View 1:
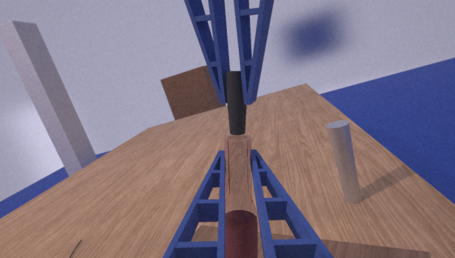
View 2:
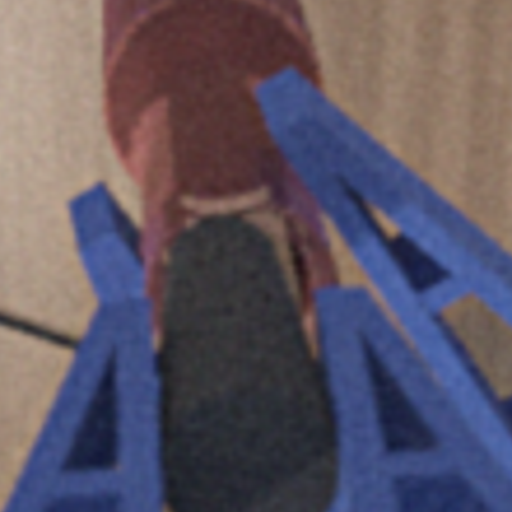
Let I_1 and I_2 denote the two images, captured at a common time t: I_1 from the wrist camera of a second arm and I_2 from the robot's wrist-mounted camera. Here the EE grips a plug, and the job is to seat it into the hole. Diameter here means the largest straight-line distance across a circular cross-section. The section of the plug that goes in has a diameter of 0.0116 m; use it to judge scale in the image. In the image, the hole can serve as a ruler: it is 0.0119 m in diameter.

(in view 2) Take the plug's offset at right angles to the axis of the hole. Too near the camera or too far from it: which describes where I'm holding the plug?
Too near the camera.

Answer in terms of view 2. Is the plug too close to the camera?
Yes.

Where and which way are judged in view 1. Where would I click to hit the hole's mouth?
[237, 137]

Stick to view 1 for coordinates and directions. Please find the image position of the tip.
[237, 133]

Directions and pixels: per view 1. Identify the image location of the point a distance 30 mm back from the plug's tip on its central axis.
[236, 83]

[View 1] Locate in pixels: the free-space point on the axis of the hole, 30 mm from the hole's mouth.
[236, 86]

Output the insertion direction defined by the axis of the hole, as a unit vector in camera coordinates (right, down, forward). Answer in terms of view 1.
[0.03, 0.97, 0.24]

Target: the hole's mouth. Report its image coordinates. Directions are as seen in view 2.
[242, 293]

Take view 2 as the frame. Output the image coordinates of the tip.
[223, 268]

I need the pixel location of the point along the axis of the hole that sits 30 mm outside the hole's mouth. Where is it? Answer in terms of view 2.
[266, 454]

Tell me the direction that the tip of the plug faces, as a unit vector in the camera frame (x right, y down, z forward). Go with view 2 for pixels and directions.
[-0.01, -0.32, 0.95]

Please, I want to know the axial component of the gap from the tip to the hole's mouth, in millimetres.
1.7 mm

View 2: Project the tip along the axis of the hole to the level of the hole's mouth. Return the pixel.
[222, 260]

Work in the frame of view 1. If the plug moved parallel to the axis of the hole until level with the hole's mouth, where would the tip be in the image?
[237, 135]
